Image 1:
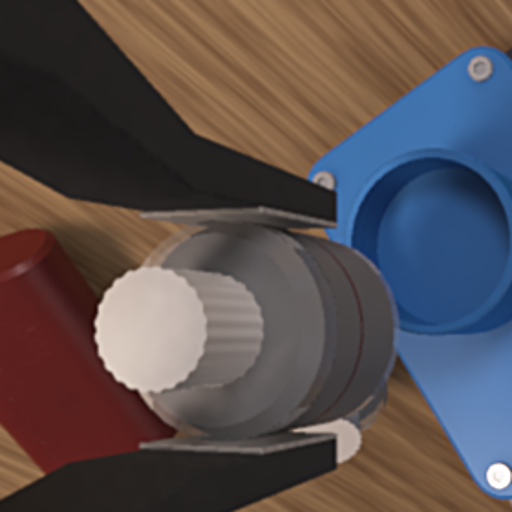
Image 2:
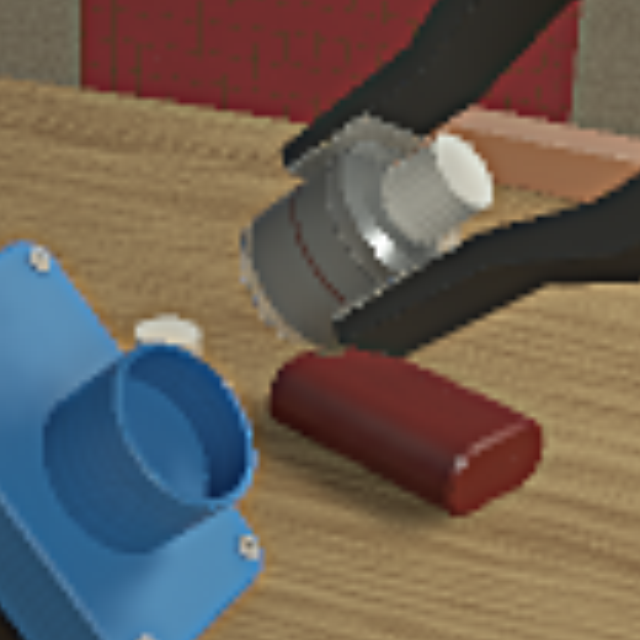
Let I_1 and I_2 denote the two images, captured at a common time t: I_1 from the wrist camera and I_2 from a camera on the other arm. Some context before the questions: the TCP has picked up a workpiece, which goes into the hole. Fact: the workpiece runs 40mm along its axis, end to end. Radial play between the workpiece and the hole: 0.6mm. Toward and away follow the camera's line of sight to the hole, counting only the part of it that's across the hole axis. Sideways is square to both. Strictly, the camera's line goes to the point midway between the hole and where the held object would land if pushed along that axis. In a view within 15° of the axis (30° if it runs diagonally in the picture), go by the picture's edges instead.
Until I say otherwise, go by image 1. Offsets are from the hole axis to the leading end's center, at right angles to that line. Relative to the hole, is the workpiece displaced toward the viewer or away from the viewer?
Away from the viewer

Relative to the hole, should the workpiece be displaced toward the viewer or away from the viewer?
Toward the viewer

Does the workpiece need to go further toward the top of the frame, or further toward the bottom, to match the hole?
Further toward the top

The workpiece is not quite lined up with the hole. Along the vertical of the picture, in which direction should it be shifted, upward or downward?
Upward
